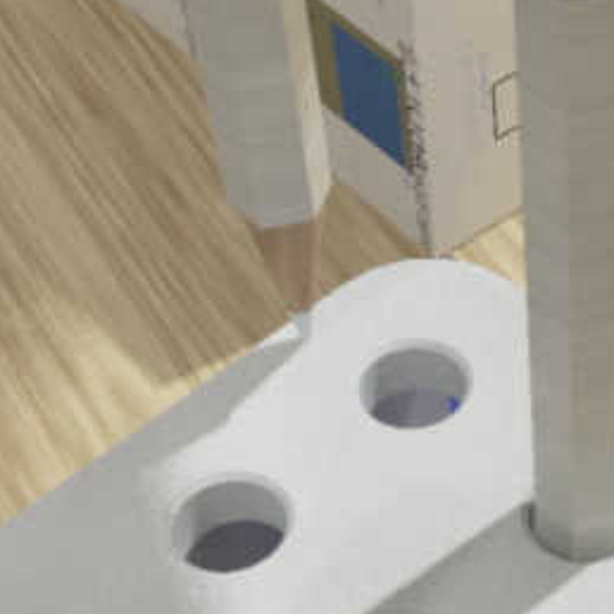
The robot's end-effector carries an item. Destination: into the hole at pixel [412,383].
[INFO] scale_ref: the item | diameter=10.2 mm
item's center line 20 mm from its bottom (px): (280, 194)
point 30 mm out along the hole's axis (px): (385, 160)
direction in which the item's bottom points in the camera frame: [-0.01, 0.61, 0.79]
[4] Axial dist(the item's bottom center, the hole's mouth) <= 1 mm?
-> yes
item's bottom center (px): (305, 337)
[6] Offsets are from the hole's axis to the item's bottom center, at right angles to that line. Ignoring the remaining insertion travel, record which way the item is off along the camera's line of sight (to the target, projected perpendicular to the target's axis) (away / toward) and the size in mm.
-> Away, 8.5 mm
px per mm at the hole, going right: 9.7
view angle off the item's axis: 44°
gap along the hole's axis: 0.2 mm
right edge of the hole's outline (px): (466, 375)
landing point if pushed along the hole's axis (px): (305, 338)
